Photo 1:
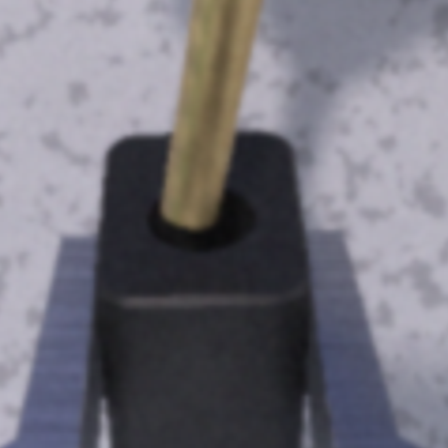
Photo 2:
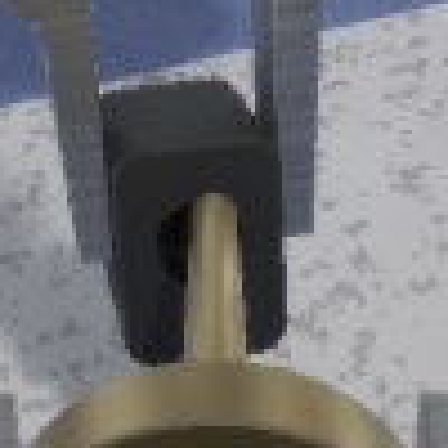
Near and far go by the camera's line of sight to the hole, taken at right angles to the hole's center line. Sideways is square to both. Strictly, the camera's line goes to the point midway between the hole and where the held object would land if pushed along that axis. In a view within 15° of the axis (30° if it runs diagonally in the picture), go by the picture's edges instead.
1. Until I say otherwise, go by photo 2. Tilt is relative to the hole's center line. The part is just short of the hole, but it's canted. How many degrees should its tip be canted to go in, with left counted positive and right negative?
+12°
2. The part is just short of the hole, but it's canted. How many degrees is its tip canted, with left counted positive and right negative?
-12°
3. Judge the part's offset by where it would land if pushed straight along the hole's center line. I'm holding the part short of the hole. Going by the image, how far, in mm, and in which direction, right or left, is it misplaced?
3.8 mm, right
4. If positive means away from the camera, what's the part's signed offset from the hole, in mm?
-6.4 mm
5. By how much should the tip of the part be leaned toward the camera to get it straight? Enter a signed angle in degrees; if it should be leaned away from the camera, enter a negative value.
-3°
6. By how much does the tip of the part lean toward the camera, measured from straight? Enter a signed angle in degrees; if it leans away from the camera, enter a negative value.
3°
